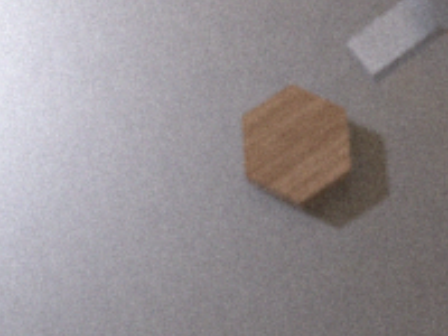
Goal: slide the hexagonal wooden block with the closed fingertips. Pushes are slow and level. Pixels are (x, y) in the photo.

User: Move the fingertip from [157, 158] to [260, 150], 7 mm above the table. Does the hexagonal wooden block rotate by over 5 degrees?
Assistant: No
